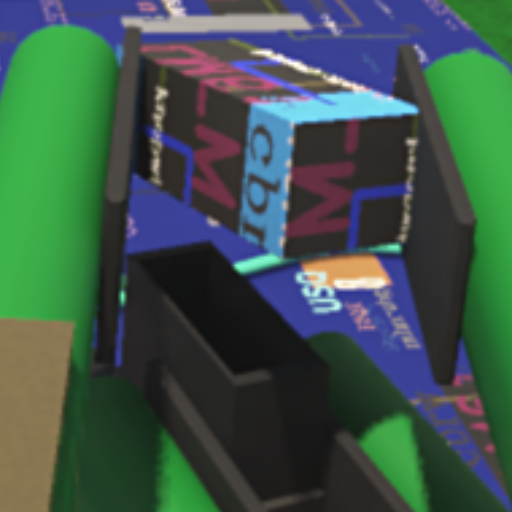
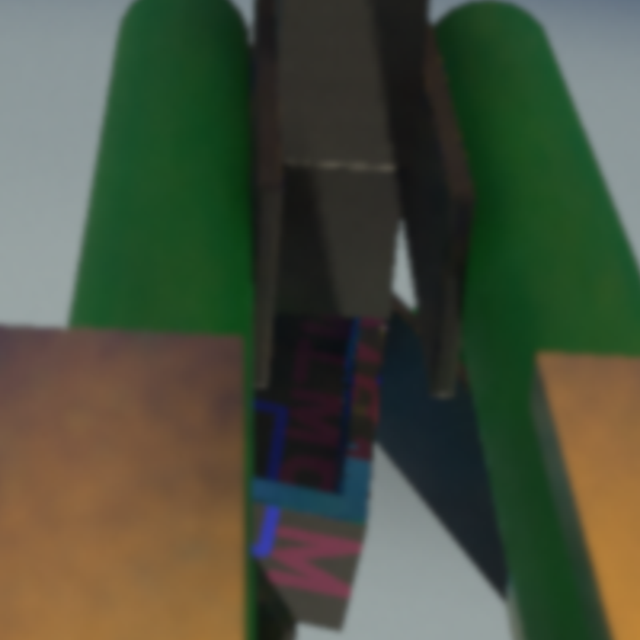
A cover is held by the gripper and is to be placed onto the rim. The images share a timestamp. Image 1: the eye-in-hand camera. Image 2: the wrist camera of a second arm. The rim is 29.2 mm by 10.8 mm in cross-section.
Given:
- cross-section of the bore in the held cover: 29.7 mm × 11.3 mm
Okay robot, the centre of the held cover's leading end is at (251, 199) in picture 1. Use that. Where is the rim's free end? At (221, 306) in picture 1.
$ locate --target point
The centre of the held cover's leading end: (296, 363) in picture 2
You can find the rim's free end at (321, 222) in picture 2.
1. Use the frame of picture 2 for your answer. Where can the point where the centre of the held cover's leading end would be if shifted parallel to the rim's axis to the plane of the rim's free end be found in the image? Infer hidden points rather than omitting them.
(307, 237)
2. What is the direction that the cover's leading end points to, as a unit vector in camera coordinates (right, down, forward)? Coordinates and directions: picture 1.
[-0.08, 0.99, 0.10]
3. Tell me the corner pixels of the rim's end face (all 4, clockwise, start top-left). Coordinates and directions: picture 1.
(126, 253), (210, 240), (330, 366), (235, 386)
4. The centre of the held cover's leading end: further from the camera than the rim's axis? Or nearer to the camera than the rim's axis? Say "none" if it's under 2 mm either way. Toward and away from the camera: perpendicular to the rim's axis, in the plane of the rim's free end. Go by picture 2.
nearer
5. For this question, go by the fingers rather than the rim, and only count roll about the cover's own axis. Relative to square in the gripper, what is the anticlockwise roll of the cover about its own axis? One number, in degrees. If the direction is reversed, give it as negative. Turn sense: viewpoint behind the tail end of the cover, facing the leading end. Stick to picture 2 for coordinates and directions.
31
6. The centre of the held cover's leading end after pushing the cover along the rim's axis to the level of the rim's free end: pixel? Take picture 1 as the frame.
(243, 316)
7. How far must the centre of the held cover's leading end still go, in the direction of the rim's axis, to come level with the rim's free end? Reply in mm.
13.8 mm
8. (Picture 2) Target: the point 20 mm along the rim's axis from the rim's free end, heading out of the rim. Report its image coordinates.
(305, 402)
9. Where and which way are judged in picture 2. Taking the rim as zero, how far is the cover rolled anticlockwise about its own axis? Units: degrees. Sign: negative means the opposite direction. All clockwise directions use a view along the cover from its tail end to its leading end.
6
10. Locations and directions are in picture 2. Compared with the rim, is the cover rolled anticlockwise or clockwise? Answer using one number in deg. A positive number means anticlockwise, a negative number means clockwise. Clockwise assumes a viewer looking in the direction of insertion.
6
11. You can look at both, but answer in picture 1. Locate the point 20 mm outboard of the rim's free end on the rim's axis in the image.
(233, 137)
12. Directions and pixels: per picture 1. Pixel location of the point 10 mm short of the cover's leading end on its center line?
(259, 107)
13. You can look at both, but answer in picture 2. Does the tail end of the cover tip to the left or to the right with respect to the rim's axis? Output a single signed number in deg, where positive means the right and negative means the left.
-5
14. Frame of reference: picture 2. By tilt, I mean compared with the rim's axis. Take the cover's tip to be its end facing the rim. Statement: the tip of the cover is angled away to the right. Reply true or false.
true
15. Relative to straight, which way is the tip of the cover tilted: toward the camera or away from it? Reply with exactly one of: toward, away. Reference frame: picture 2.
toward
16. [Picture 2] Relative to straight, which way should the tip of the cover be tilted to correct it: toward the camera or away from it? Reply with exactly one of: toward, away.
away
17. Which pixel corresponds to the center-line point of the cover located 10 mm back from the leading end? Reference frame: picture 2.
(280, 442)
